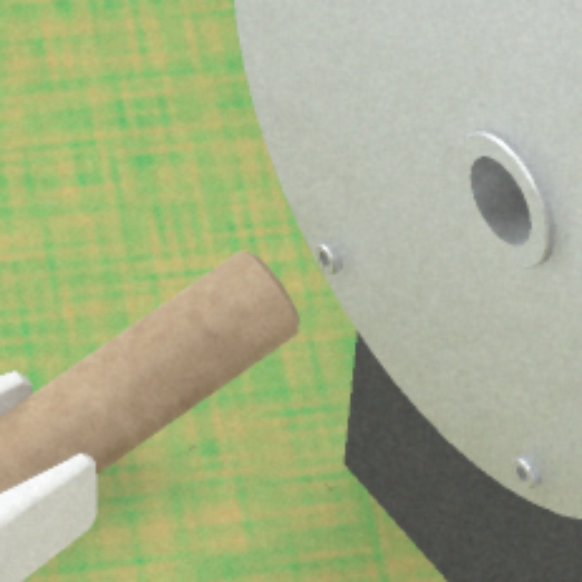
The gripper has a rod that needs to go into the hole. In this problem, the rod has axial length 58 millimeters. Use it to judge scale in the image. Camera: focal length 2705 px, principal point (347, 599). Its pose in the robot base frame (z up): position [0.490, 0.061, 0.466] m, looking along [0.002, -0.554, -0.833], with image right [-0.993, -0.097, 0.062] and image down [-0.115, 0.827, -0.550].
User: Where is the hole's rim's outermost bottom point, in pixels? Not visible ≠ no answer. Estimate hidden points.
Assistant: (522, 244)

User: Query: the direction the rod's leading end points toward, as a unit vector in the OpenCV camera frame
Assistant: [0.80, -0.58, 0.18]

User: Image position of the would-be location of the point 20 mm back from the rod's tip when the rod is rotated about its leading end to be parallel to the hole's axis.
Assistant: (163, 347)

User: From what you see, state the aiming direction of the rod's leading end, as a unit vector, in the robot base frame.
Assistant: [-0.72, -0.66, 0.21]

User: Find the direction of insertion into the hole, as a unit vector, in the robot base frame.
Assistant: [-0.74, -0.67, 0.00]

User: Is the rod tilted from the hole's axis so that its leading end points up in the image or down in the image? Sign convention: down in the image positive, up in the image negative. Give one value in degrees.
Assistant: -7

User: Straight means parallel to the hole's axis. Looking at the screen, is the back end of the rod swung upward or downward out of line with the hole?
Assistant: downward

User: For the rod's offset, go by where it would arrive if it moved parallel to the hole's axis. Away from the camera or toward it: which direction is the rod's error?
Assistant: Toward the camera.

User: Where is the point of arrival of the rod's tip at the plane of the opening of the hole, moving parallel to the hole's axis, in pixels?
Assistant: (507, 167)

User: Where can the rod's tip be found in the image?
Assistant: (273, 289)

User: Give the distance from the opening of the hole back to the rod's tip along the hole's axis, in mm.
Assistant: 45.1 mm

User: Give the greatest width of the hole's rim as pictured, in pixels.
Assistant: 97 px

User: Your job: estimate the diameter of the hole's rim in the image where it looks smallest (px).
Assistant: 46 px

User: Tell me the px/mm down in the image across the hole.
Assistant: 6.3

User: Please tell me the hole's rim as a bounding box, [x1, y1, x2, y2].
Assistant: [470, 156, 531, 245]

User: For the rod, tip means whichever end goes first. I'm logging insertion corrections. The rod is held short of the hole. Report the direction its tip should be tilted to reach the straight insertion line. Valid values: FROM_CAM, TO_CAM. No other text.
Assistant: FROM_CAM

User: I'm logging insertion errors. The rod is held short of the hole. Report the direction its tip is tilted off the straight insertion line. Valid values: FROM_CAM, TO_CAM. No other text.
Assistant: TO_CAM

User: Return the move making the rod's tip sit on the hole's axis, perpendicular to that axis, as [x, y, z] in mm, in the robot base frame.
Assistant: [0.2, -0.2, -8.3]
